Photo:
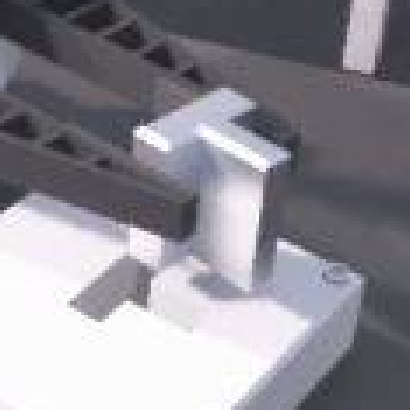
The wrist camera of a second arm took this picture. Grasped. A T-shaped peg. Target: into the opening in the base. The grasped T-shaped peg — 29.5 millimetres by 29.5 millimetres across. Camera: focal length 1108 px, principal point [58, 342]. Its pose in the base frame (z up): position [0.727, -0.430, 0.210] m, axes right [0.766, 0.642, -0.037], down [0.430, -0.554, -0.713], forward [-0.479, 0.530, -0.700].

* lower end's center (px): [213, 260]
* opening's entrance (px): [150, 297]
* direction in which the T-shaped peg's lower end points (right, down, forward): [0.01, 0.74, 0.67]
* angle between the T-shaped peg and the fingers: 90°
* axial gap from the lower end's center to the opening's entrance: 8 mm
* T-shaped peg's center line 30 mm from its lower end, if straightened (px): [221, 158]
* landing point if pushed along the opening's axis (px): [211, 284]
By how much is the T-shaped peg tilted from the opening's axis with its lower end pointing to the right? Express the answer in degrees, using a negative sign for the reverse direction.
-1
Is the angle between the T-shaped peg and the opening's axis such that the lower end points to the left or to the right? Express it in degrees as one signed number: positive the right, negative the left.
-1
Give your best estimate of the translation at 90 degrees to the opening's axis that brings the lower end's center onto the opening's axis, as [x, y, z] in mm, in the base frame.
[-9.4, -13.0, 0.0]
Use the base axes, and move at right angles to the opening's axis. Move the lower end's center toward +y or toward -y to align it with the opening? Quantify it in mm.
-y, 13 mm
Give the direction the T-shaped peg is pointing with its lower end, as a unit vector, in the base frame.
[0.00, -0.05, -1.00]
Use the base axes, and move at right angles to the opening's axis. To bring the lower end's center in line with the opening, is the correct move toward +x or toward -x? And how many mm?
-x, 9 mm
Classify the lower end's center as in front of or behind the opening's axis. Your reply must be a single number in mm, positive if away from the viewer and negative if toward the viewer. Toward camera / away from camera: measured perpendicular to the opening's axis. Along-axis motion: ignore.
6
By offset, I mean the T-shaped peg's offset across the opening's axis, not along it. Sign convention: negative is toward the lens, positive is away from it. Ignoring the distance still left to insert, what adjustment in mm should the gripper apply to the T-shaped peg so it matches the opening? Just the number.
-6
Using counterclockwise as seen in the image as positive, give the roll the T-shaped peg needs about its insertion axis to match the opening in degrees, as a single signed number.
9
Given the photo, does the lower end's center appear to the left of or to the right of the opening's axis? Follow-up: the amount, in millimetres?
right, 15 mm
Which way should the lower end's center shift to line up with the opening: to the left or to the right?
left
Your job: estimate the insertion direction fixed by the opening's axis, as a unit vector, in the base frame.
[0.00, 0.00, -1.00]
